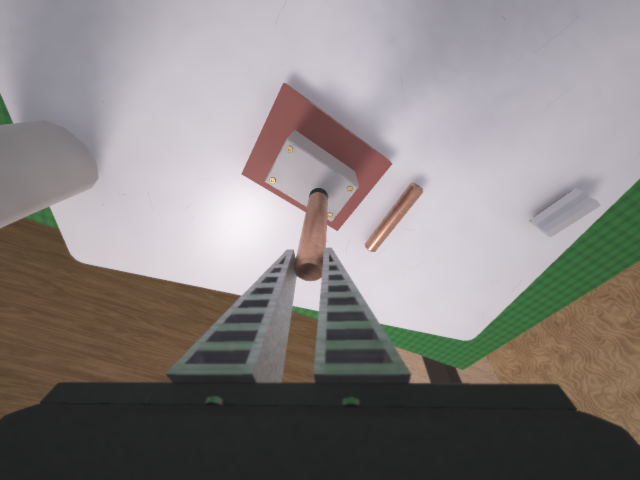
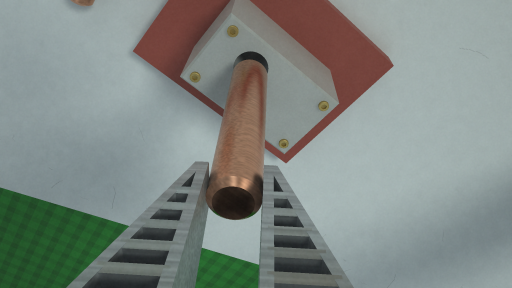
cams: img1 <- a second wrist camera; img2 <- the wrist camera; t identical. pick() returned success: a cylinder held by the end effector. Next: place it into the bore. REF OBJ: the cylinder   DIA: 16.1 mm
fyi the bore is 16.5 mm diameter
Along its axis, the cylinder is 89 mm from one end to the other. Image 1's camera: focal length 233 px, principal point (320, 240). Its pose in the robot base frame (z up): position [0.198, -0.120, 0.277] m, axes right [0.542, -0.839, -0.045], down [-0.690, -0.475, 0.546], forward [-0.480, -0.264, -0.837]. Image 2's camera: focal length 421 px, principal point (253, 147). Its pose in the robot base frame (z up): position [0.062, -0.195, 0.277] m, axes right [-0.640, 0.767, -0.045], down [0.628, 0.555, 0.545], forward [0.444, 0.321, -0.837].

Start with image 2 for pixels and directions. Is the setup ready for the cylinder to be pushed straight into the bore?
Yes. It's lined up and straight, so guide it straight in.
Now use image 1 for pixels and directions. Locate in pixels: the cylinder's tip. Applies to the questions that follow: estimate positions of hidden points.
(318, 200)
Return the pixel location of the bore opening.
(318, 197)
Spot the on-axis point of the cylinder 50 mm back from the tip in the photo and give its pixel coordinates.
(314, 231)
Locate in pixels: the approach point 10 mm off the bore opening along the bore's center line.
(318, 201)
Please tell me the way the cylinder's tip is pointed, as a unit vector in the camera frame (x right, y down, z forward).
[0.05, -0.55, 0.84]
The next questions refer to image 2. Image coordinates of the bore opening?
(250, 68)
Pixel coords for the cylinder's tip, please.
(249, 74)
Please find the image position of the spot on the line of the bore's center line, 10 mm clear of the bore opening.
(249, 76)
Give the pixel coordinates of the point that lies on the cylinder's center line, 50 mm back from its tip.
(242, 130)
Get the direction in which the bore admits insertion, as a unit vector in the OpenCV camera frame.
[0.05, -0.55, 0.84]
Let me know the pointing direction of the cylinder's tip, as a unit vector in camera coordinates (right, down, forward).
[0.05, -0.55, 0.84]
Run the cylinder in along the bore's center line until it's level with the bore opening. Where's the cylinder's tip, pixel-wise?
(250, 68)
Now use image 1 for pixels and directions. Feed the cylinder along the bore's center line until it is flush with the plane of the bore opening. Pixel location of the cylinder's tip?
(318, 197)
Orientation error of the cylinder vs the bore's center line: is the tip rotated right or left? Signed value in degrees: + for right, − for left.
0
